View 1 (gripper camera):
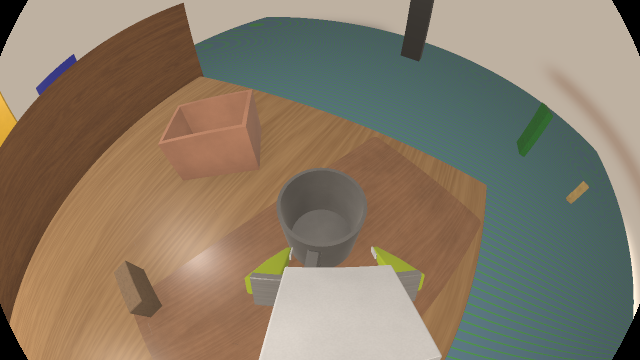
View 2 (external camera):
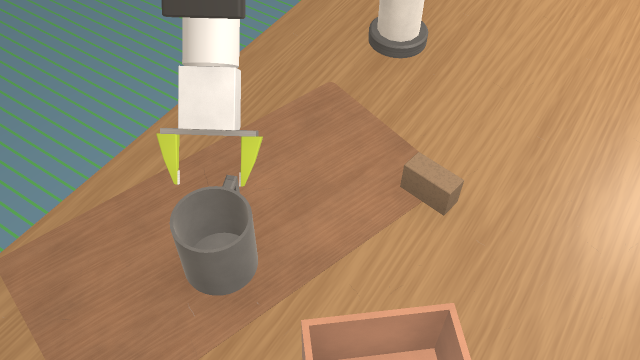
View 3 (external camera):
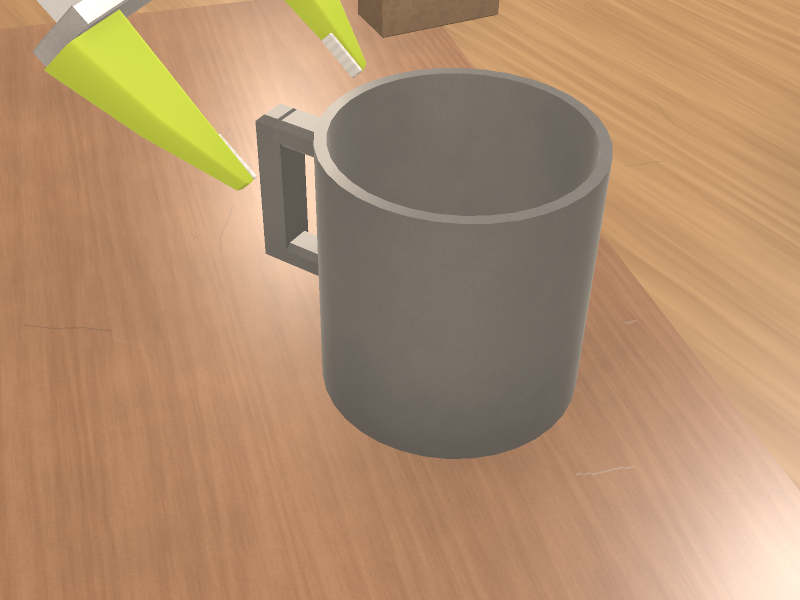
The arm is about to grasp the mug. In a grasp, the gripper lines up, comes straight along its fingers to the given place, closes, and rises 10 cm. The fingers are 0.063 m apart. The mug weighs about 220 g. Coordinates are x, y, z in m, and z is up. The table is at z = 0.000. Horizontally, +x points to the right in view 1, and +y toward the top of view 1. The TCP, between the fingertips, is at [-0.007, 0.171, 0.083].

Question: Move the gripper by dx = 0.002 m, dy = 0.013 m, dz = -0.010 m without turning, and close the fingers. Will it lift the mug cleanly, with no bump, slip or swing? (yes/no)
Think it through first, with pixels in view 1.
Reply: Open fingertips: [297, 238] and [369, 238]
Their height above the table: 0.072 m
Way in: a finger hits the mug at [296, 241].
Answer: no
